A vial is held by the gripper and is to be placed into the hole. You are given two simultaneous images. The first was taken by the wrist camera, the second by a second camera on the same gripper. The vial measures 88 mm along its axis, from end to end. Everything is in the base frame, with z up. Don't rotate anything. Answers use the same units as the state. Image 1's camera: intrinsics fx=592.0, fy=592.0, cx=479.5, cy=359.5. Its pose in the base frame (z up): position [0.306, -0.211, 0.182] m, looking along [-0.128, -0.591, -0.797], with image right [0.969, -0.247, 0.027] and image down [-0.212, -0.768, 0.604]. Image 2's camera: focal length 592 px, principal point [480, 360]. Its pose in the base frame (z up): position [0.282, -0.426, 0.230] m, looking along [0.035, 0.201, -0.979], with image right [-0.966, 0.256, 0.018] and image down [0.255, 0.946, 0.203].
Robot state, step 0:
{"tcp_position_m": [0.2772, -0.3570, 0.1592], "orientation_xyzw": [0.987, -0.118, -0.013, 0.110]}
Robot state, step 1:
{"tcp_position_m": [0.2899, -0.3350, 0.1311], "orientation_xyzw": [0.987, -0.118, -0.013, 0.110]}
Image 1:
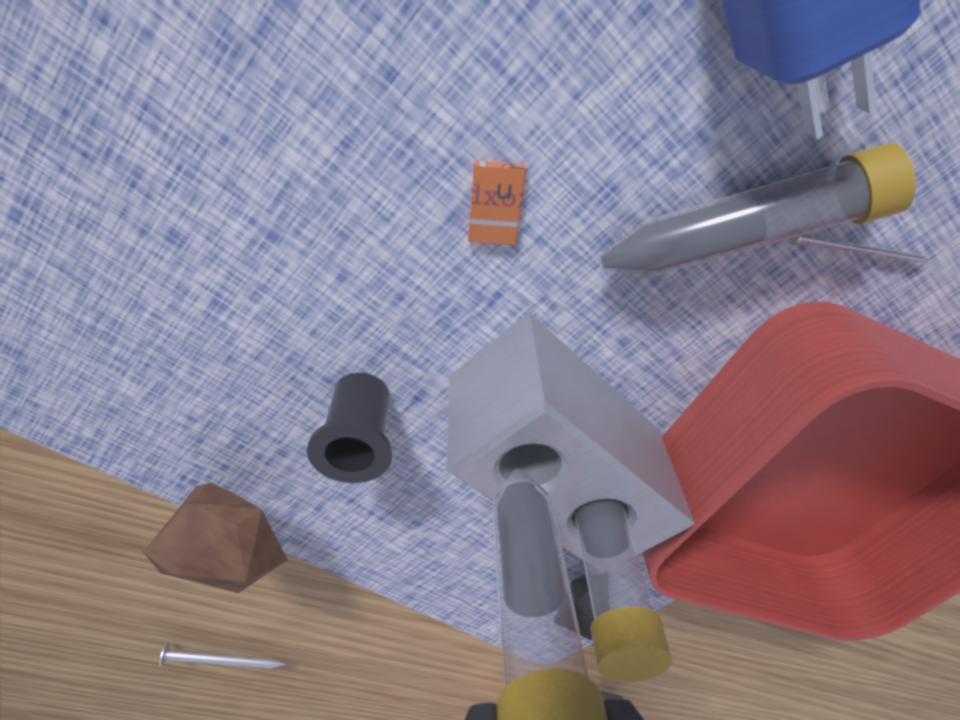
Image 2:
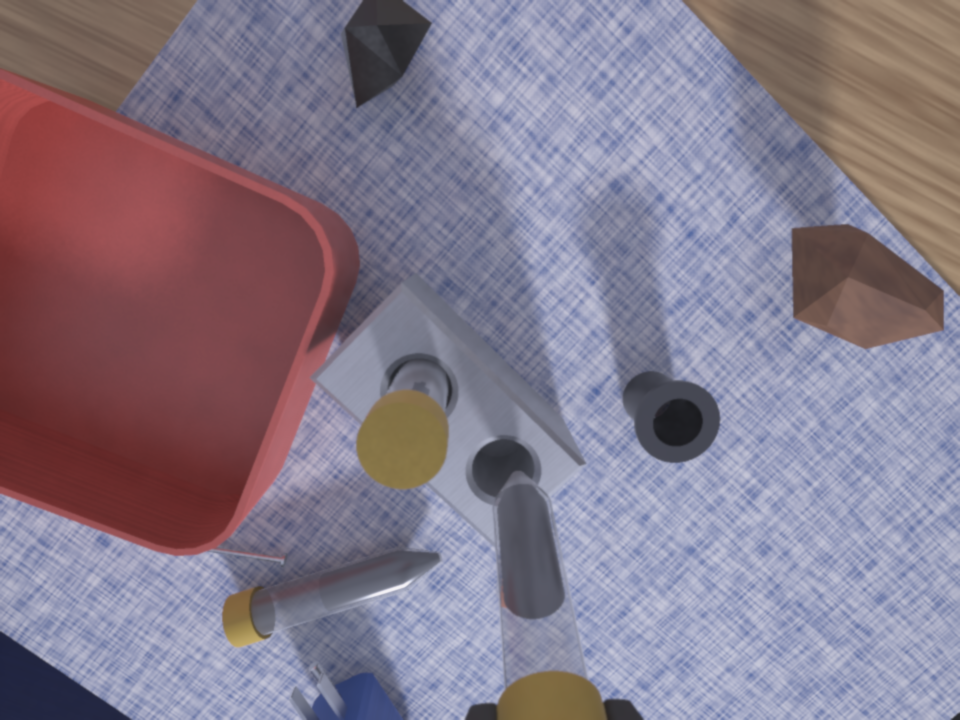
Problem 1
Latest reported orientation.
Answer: [0.987, -0.118, -0.013, 0.110]
